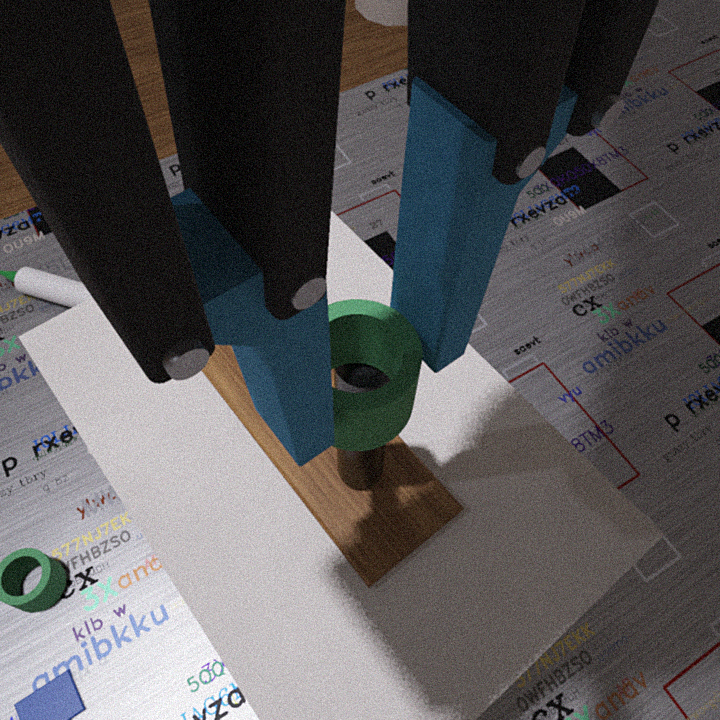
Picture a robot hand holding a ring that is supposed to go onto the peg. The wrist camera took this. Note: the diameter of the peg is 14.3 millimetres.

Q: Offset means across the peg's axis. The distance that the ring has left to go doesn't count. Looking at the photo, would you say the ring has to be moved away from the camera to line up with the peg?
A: Yes

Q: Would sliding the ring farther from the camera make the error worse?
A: No

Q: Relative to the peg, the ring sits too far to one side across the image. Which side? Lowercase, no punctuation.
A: left
